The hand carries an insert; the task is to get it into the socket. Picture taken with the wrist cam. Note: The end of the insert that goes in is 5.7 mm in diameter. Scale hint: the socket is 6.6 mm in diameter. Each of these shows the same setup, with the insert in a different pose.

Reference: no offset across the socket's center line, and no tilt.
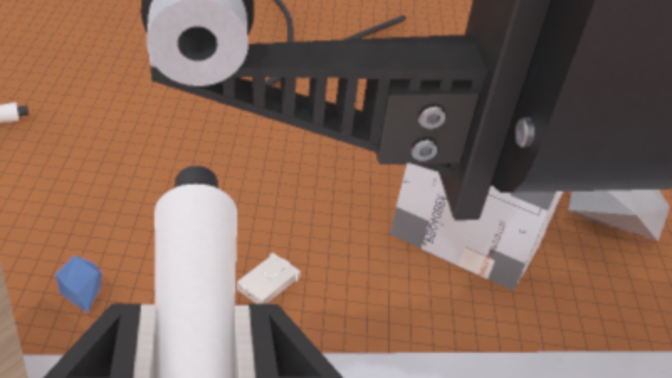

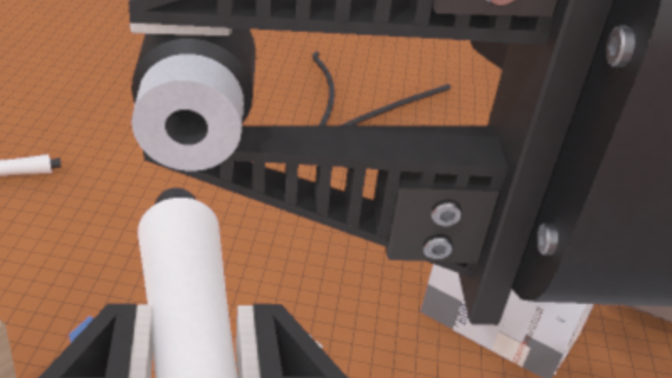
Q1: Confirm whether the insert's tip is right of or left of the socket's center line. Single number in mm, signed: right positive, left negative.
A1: 0

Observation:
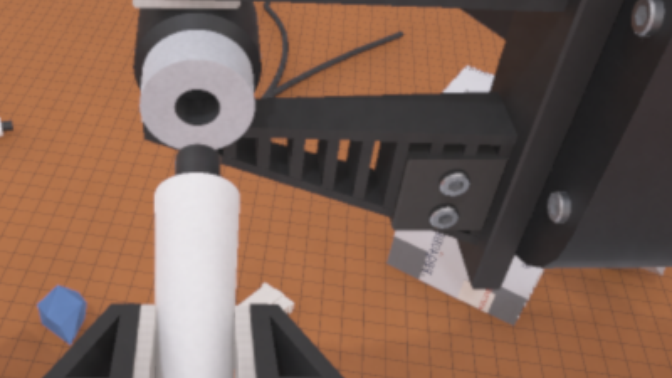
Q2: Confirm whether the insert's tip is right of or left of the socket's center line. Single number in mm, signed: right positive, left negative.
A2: 0

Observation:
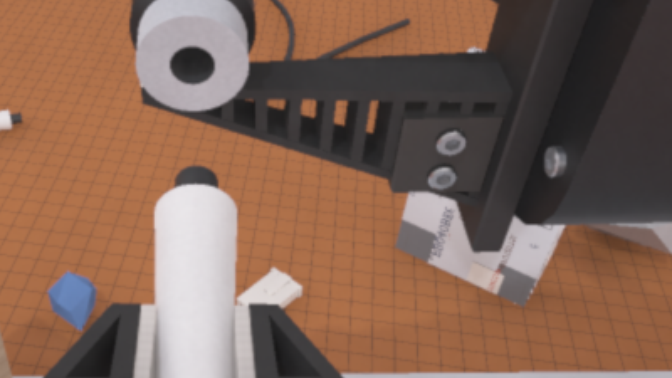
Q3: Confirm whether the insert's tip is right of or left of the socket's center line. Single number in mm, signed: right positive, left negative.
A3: 1

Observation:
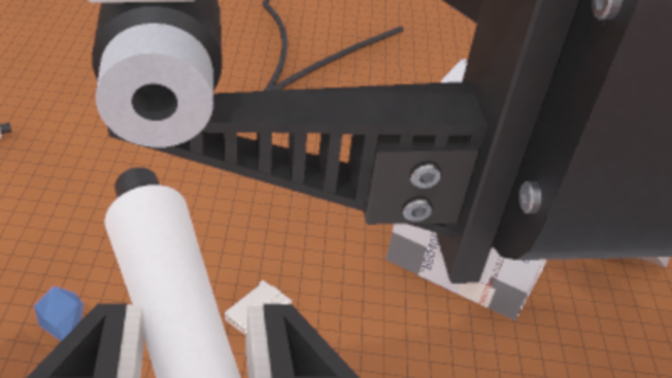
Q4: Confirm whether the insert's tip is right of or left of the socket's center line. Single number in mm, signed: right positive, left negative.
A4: -2

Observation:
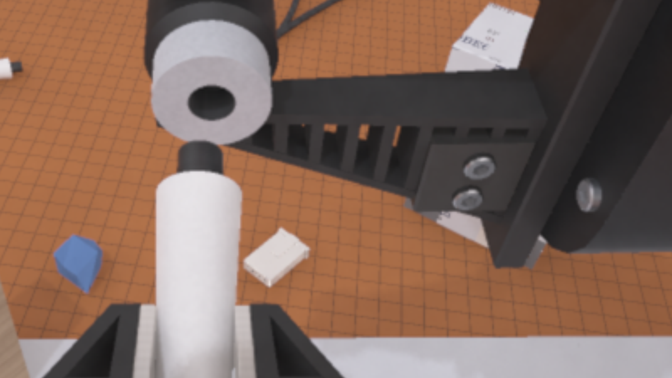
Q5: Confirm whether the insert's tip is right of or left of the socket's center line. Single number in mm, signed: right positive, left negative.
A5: -1
